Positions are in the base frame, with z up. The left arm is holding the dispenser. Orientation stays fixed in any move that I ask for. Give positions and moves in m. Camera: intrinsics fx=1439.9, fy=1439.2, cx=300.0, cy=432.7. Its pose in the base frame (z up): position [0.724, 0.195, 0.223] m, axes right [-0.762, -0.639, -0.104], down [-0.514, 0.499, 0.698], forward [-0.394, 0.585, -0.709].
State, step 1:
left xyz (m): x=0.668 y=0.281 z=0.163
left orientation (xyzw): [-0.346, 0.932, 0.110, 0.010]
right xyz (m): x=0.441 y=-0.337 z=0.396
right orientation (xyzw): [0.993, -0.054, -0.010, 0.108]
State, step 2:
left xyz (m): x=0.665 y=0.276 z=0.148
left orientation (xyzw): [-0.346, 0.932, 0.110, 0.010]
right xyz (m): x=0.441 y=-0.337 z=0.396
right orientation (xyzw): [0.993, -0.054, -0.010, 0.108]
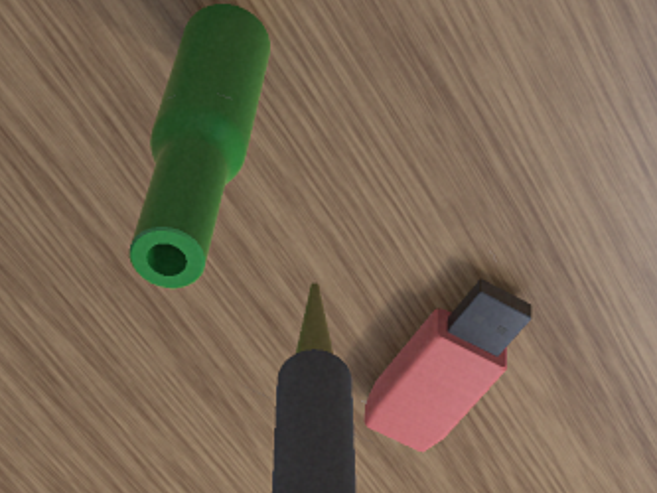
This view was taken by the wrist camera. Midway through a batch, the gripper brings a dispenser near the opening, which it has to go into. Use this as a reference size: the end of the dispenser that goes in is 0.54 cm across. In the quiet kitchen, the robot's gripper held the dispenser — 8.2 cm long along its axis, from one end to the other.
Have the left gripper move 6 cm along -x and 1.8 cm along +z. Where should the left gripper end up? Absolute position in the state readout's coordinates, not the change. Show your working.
Now at x=0.665 y=0.276 z=0.148
Move by x=-0.060 y=0.000 z=0.018
x: 0.665 - 0.060 = 0.605
y: 0.276 + 0.000 = 0.276
z: 0.148 + 0.018 = 0.166
So: x=0.605 y=0.276 z=0.166
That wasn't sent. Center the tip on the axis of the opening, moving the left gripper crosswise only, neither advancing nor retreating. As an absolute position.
x=0.674 y=0.302 z=0.148
